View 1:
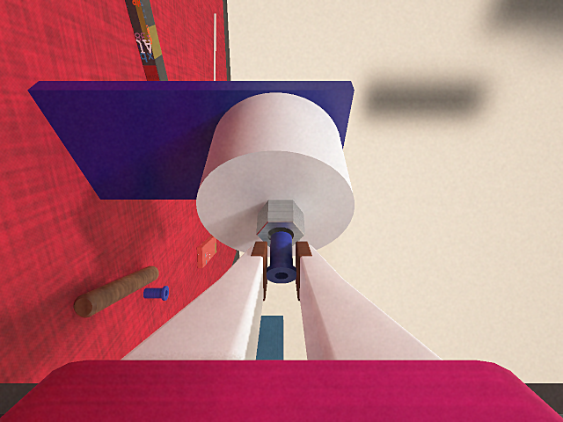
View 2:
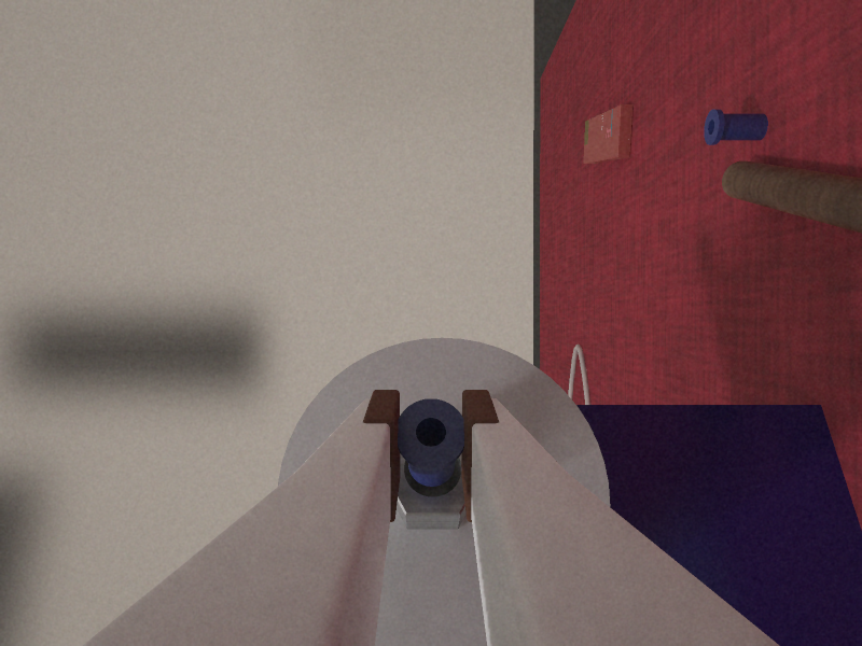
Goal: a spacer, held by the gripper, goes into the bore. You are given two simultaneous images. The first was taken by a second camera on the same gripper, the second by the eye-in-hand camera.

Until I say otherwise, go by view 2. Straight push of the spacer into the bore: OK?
Yes. It's lined up and straight, so push it straight in.
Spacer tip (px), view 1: (281, 238)
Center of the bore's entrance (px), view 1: (280, 235)
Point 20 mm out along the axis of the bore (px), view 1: (280, 275)
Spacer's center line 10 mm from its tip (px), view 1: (281, 257)
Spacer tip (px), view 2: (431, 463)
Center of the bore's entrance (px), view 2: (432, 468)
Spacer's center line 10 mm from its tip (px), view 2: (431, 447)
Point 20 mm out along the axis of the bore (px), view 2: (433, 434)
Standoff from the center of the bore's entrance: 1.1 mm
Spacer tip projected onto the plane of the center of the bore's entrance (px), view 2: (431, 464)
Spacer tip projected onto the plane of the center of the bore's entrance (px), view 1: (281, 236)
